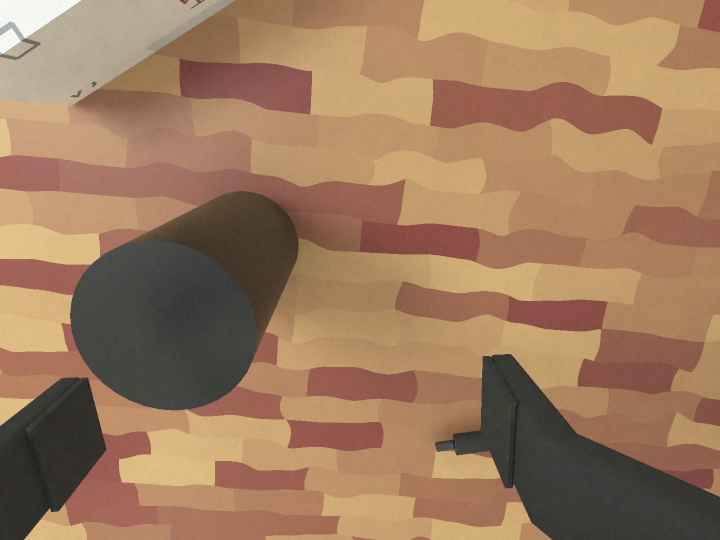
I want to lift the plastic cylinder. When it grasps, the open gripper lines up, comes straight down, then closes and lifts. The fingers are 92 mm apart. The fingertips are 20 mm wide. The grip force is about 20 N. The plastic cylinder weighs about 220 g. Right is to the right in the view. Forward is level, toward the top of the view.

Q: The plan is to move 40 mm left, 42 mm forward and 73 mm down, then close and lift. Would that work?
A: No.

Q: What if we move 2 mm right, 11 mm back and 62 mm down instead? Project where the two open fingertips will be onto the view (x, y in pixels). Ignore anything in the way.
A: [196, 340] and [441, 326]

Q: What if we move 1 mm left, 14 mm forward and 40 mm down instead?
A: [156, 298] and [448, 282]

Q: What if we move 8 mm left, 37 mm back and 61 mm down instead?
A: [178, 403] and [413, 391]

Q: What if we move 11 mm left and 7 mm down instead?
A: [69, 397] and [431, 378]

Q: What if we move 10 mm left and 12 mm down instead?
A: [83, 387] and [431, 369]

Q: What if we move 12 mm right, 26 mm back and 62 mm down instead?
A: [225, 377] and [463, 364]
